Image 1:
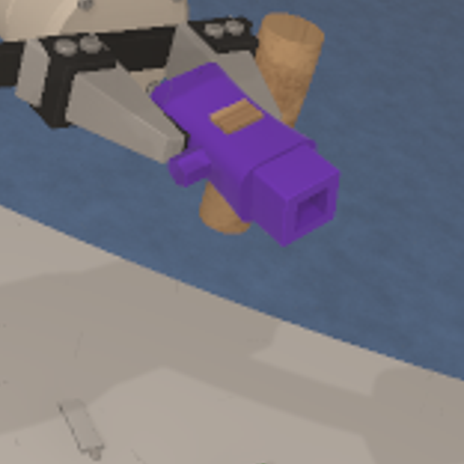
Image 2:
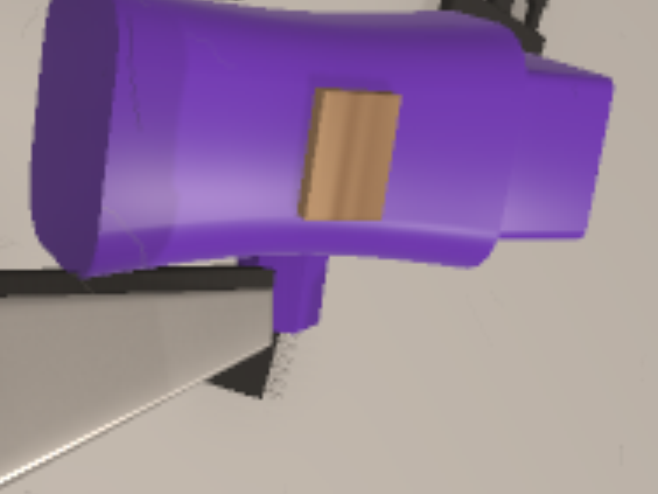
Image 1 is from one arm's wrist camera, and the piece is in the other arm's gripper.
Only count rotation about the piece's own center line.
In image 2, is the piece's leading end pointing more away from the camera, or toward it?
Away

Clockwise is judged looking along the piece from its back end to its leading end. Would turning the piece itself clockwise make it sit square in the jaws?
No

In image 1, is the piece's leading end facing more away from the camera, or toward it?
Toward
